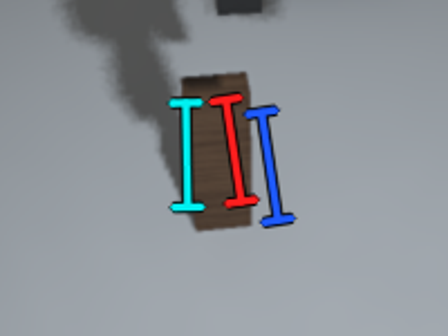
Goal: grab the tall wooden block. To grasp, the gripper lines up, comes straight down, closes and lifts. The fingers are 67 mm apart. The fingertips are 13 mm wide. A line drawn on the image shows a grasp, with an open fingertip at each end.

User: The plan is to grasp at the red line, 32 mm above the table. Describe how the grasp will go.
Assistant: It's held firmly, and lifts cleanly.
